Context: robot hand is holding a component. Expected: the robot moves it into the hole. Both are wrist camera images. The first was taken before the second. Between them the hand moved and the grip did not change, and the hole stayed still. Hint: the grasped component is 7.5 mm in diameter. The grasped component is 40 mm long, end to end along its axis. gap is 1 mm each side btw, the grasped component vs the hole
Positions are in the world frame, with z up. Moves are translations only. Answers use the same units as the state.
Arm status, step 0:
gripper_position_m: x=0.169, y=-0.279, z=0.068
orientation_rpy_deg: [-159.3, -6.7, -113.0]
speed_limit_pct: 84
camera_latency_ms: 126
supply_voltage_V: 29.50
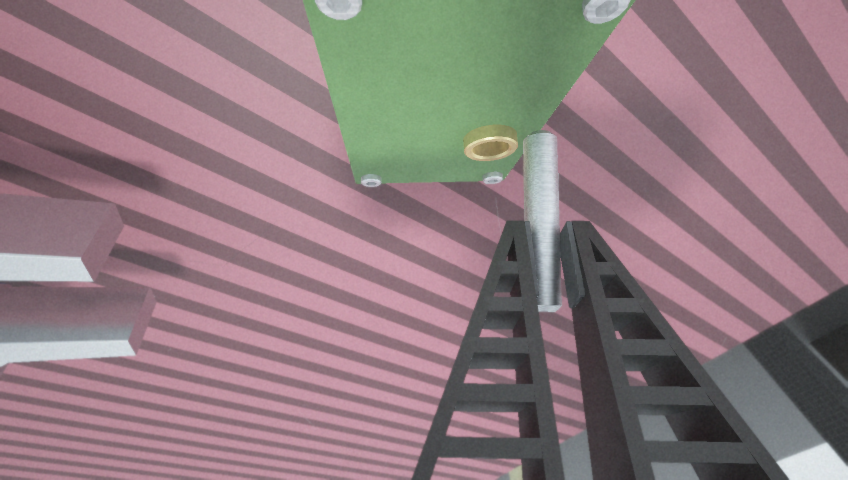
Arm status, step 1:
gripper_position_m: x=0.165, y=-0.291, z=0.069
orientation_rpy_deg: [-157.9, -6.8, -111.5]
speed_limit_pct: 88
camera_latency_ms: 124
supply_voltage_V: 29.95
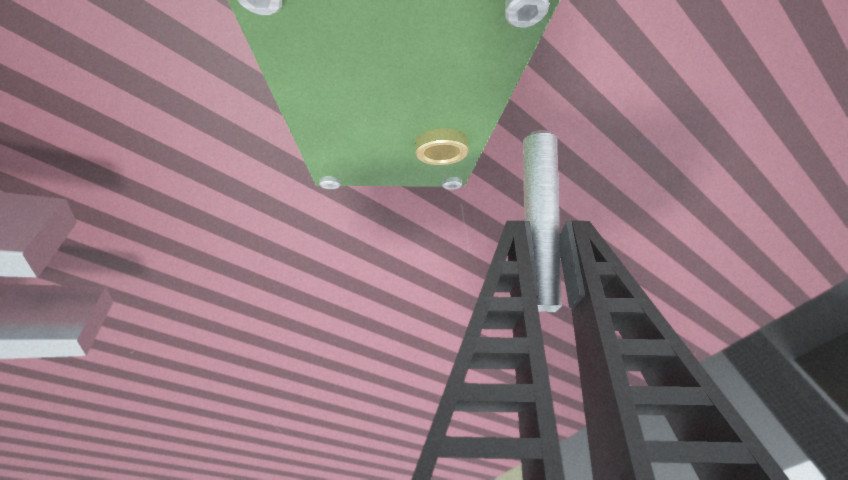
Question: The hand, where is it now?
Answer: x=0.165, y=-0.291, z=0.069
